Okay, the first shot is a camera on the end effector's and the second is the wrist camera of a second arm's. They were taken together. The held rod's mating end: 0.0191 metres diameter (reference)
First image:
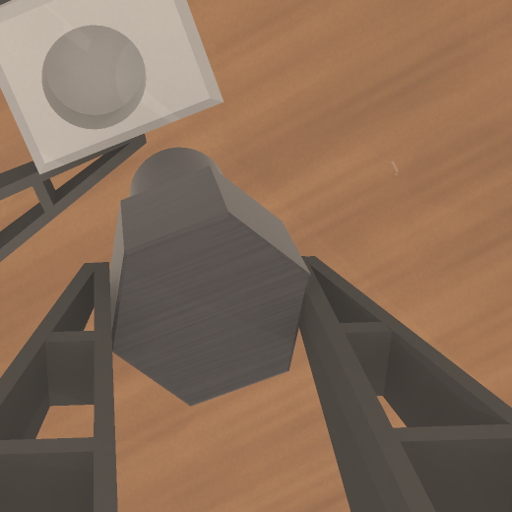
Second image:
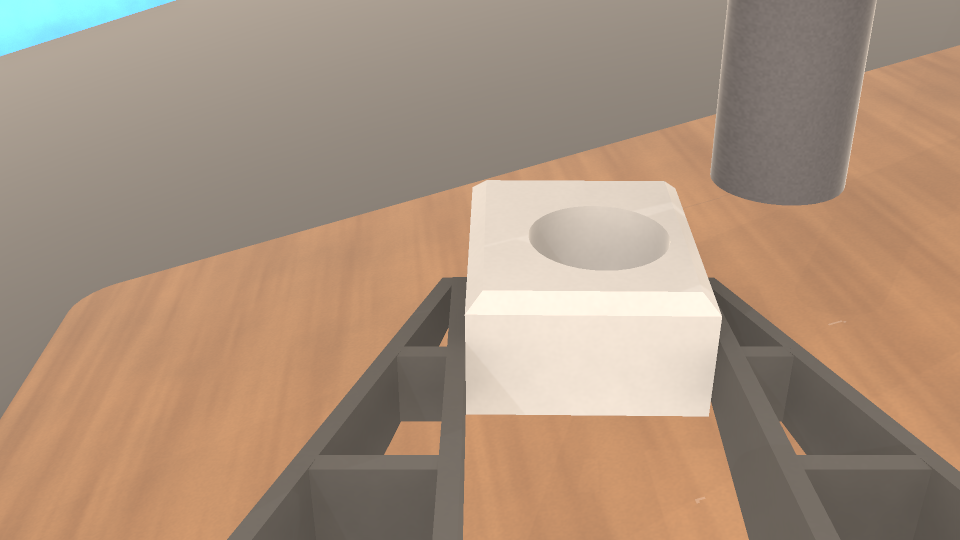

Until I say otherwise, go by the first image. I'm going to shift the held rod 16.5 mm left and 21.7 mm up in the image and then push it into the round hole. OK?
Yes. It's already straight, so go ahead.
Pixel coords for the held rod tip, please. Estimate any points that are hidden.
(178, 194)
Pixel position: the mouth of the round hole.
(93, 78)
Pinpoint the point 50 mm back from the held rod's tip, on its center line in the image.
(203, 294)
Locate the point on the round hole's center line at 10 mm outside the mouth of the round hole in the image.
(93, 89)
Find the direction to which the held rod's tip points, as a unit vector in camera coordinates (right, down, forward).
[-0.02, -0.36, 0.93]
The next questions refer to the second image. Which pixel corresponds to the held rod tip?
(776, 178)
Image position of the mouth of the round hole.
(598, 236)
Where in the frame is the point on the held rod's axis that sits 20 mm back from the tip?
(794, 43)
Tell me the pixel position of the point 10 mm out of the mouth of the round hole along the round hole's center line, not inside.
(602, 172)
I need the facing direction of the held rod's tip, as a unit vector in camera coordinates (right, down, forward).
[0.01, 0.88, 0.47]
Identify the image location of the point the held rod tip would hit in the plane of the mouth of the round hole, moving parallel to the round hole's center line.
(770, 215)
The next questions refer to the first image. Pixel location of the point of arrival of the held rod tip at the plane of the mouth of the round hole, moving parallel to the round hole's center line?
(175, 185)
